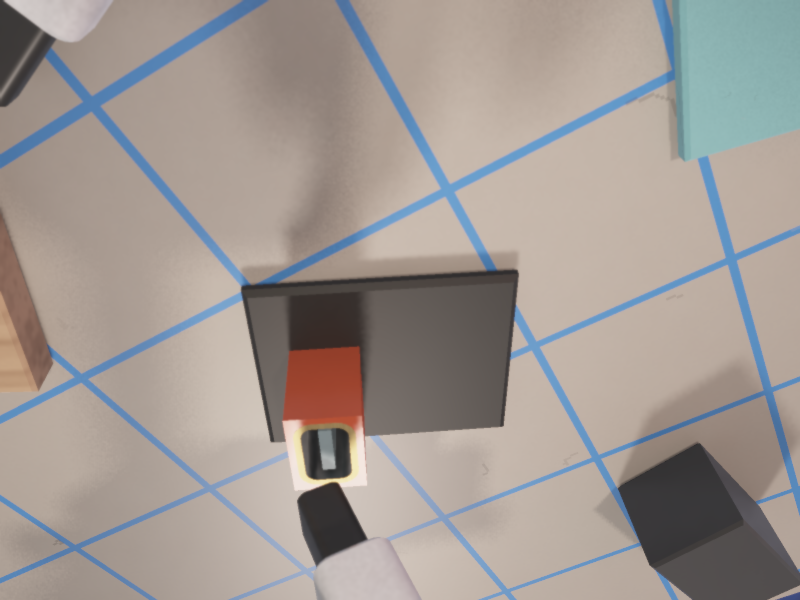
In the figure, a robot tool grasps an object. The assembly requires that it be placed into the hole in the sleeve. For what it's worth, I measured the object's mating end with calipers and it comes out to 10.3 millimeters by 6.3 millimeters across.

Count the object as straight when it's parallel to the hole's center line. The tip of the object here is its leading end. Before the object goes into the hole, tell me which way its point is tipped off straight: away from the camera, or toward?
Away

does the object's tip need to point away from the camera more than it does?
no

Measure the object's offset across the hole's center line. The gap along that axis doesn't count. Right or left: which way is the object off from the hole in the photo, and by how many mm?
Left, 0.7 mm

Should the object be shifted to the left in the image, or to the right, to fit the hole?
It should be shifted to the right.

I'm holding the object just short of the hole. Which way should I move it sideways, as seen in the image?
Right.

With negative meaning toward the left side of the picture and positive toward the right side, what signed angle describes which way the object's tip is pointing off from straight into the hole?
-22°

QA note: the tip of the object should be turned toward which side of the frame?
Right

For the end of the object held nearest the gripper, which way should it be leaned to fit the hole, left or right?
left

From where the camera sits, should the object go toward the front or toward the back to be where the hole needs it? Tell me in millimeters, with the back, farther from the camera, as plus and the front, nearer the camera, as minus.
-4.3 mm

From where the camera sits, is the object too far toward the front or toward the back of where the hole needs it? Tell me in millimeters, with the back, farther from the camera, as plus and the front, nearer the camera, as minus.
+4.3 mm

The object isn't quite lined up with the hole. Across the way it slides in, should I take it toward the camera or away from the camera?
toward
